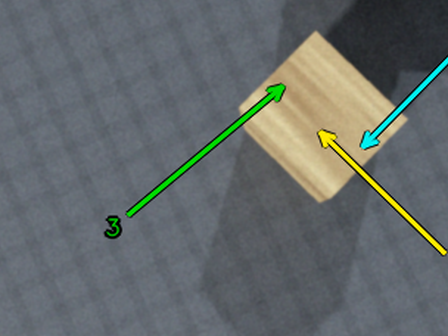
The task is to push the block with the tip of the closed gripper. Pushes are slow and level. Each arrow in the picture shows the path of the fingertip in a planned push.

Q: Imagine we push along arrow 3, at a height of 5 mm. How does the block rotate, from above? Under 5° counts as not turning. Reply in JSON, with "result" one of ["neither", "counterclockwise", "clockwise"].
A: {"result": "clockwise"}
